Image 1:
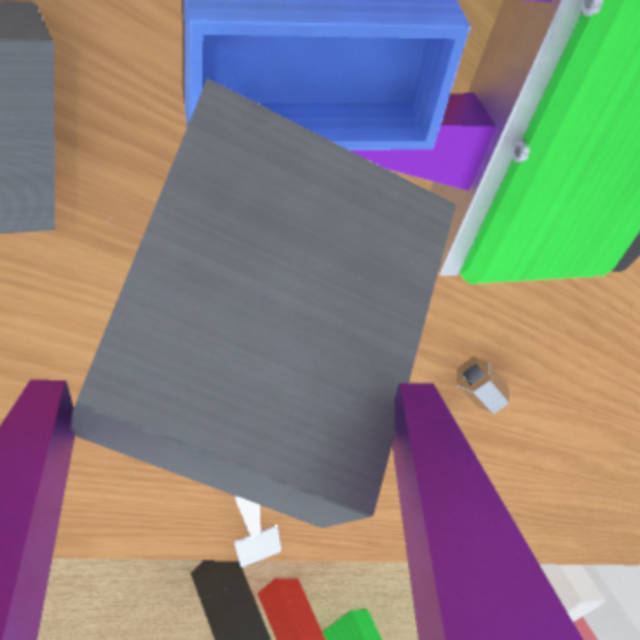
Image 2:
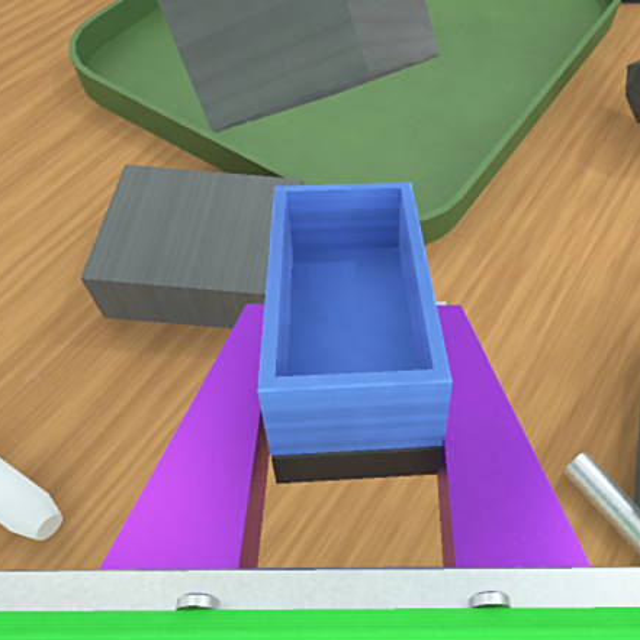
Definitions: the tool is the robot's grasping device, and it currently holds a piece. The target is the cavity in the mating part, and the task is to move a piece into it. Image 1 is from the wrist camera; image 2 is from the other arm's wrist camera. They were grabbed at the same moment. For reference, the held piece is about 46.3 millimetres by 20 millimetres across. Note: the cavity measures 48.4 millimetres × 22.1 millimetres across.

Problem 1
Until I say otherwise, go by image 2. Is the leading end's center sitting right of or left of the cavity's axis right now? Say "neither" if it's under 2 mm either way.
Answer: neither
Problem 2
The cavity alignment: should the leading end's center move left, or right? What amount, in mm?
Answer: 0.7 mm left
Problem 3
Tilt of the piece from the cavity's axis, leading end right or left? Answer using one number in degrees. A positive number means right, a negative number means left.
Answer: 18
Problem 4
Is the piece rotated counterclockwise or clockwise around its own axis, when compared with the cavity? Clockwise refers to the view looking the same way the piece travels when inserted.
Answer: clockwise
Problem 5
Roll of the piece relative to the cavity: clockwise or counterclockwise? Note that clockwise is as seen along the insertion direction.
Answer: clockwise
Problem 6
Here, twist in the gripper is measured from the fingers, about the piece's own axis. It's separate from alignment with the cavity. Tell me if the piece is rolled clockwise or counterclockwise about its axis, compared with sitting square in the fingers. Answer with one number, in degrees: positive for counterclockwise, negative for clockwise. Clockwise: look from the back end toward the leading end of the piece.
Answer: -17
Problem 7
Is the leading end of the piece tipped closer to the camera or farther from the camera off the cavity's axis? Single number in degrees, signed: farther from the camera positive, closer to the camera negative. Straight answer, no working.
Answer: -23
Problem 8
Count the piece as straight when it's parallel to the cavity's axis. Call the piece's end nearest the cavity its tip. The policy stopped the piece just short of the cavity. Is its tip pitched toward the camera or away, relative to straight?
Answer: Its tip is pitched toward the camera.
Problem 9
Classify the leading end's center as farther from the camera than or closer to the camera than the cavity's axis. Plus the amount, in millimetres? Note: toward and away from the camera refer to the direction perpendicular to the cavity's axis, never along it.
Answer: 6.4 mm farther
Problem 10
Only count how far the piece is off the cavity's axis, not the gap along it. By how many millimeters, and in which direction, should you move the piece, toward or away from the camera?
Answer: 6.4 mm toward the camera
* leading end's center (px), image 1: x=315, y=174
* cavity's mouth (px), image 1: x=323, y=92
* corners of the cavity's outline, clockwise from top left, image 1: x=202, y=34, x=455, y=38, x=426, y=141, x=201, y=141
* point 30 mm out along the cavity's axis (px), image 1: x=353, y=189
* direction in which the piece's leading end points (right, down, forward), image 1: [0.29, -0.91, 0.29]
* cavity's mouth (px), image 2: x=348, y=266
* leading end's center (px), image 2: x=347, y=87
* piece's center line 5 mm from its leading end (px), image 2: x=335, y=50
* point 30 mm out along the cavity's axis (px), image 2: x=341, y=82
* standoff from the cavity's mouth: 26.7 mm
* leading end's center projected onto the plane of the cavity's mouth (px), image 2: x=352, y=243
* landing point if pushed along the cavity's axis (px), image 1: x=292, y=87
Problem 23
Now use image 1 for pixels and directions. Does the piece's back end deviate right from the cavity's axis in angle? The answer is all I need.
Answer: no
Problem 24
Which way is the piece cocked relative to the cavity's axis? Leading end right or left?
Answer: right
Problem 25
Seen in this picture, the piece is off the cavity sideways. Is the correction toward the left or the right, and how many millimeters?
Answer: Toward the right, 5.6 mm
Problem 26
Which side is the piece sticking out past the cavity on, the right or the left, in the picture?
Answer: left
